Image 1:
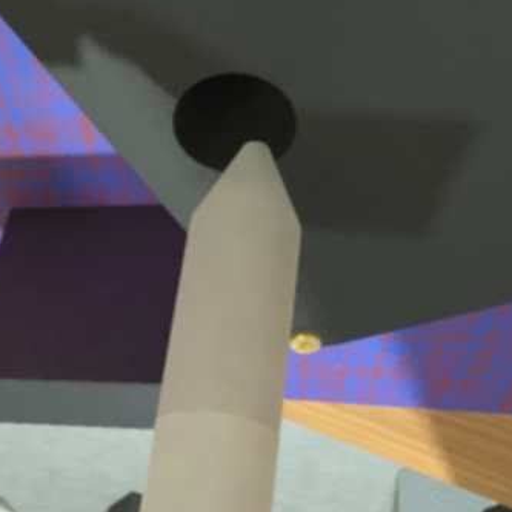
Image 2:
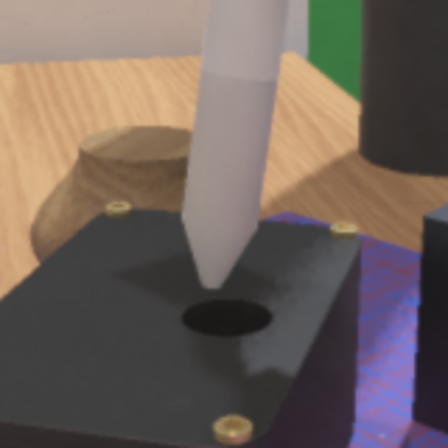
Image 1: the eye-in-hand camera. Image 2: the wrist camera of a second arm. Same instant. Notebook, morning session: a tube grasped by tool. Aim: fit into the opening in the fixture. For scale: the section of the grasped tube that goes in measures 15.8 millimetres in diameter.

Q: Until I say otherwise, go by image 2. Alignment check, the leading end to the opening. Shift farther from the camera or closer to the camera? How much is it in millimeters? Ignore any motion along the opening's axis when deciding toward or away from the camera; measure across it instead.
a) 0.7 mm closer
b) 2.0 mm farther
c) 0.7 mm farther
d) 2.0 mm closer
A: d
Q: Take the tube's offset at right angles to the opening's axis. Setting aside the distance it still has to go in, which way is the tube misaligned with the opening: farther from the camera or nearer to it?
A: Farther
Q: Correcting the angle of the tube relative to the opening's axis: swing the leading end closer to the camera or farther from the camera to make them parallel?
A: Farther
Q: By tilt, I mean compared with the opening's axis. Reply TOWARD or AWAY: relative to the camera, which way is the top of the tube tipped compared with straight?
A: AWAY
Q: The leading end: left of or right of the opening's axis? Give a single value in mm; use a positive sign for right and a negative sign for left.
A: -3.3
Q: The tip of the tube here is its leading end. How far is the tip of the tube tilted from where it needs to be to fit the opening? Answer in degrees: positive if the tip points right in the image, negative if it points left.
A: -8°
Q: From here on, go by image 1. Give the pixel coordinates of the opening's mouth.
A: (233, 126)
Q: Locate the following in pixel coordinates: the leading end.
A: (255, 150)
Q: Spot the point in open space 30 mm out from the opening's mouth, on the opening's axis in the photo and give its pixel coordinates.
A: (216, 275)
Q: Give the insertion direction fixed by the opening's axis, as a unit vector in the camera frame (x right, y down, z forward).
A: [0.14, -0.84, 0.52]
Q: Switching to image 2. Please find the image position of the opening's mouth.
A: (227, 317)
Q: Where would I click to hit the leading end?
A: (211, 285)
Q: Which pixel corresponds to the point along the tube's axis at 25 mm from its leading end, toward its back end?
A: (226, 170)
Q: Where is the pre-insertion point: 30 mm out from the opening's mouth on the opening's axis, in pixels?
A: (227, 181)
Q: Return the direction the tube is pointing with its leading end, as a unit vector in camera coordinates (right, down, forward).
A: [-0.14, 0.95, 0.28]
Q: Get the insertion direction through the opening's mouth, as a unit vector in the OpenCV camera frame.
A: [-0.01, 0.94, 0.35]
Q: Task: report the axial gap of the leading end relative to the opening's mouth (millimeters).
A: 6.4
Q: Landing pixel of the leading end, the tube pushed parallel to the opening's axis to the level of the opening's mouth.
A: (211, 313)
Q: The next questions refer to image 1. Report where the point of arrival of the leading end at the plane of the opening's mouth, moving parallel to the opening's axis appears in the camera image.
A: (258, 121)
